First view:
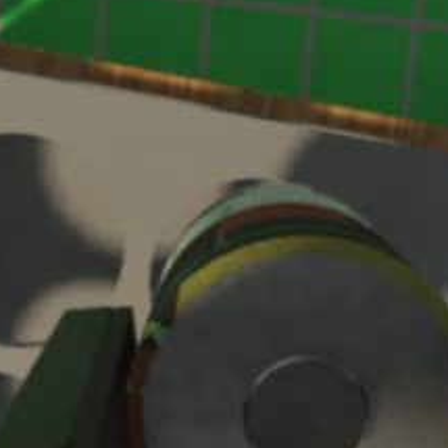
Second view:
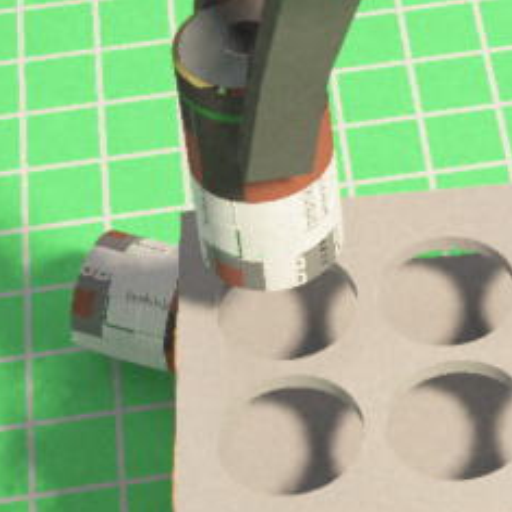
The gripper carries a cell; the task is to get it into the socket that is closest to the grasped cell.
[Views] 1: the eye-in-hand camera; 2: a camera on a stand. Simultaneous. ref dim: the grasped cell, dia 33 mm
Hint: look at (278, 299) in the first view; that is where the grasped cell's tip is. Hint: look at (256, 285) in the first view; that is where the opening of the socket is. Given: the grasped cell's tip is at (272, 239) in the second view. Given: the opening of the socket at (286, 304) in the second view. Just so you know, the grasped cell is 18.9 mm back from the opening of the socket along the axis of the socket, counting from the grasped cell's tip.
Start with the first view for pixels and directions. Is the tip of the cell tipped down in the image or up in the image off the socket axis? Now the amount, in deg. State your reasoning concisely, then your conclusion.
Tip at (278, 299)
50 mm back along its center line: (298, 385)
If it were straight, that would be at (279, 383)
The difference has a component of 2.0 px down in the image
At about 9.67 px/mm, that's 2.0 / 9.67 = 0.2 mm
Its back end leans asin(0.2 / 50) = 0° that way
Answer: 0°

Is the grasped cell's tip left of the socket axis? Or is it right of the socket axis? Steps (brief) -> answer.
Tip at (278, 299), socket at (256, 285)
Gap along the axis ≈ 18.9 mm
Pushed straight in, it lands at (278, 279)
Its miss has a component of 22.4 px right
Scale that way ≈ 6.39 px/mm
Offset = 22.4 / 6.39 = 3.5 mm
Answer: Right

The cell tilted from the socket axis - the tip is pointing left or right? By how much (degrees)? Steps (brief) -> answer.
Tip at (278, 299)
50 mm back along its center line: (298, 385)
If it were straight, that would be at (279, 383)
The difference has a component of 19.2 px right
At about 9.94 px/mm, that's 19.2 / 9.94 = 1.9 mm
Its back end leans asin(1.9 / 50) = 2° that way, so its tip points left
Answer: Left, 2°

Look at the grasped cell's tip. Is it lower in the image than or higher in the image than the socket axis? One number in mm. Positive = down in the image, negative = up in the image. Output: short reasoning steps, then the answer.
Tip at (278, 299), socket at (256, 285)
Gap along the axis ≈ 18.9 mm
Pushed straight in, it lands at (278, 279)
Its miss has a component of 5.6 px up in the image
Scale that way ≈ 6.32 px/mm
Offset = 5.6 / 6.32 = 0.9 mm
Answer: -0.9
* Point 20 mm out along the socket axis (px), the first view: (253, 307)
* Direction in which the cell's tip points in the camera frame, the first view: [-0.07, -0.19, 0.98]
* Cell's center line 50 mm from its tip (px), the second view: (251, 78)
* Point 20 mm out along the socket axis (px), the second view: (278, 246)
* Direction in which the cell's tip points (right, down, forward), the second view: [0.05, 0.82, 0.57]
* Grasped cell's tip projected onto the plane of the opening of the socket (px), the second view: (279, 294)

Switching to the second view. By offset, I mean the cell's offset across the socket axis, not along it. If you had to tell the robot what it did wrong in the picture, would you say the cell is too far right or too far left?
I'd say it's too far left.

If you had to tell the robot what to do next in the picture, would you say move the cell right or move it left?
I'd say move it right.
